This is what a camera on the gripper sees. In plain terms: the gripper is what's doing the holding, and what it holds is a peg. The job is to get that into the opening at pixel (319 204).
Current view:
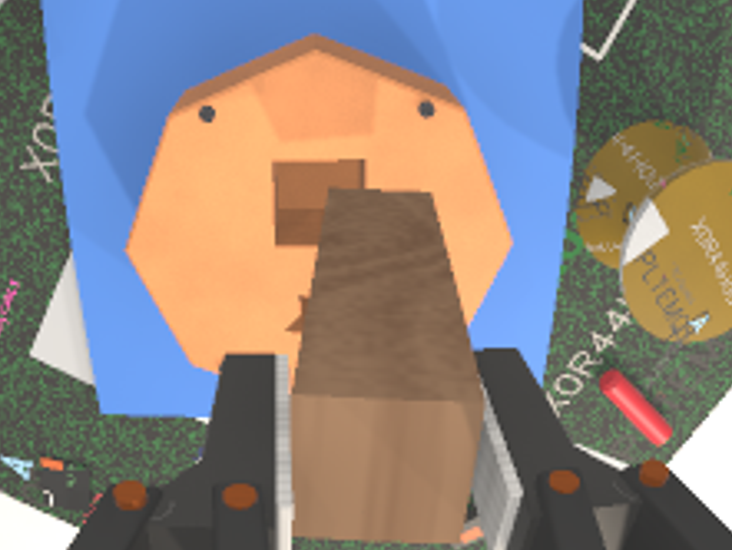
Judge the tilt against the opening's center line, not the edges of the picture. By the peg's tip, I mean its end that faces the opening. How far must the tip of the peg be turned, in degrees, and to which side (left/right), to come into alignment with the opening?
4 degrees, left
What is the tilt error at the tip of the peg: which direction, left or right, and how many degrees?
Right, 4°
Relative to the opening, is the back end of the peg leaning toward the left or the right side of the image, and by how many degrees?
Toward the left side, 4 degrees
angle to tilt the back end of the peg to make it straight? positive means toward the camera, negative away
-4°
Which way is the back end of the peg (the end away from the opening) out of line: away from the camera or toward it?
Toward it
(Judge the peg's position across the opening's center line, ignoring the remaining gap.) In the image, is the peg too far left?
No
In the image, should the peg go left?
Yes
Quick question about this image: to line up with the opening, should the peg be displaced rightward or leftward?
It should be displaced leftward.
